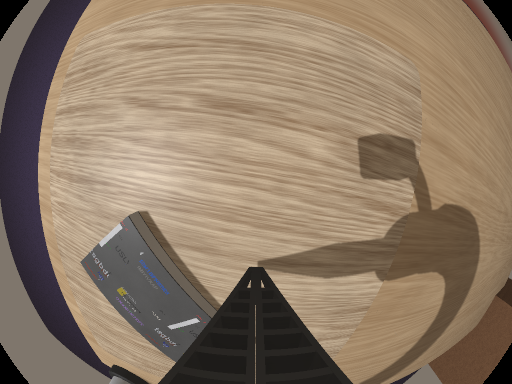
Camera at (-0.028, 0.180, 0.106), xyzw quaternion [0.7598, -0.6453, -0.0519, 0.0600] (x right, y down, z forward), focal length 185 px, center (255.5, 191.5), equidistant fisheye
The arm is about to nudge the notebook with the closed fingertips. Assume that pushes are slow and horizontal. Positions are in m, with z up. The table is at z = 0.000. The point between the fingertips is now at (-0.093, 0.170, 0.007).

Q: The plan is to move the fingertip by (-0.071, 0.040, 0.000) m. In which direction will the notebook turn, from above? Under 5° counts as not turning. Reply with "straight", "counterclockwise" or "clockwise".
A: clockwise

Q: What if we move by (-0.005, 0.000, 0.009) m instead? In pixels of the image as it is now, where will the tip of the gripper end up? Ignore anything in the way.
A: (254, 284)
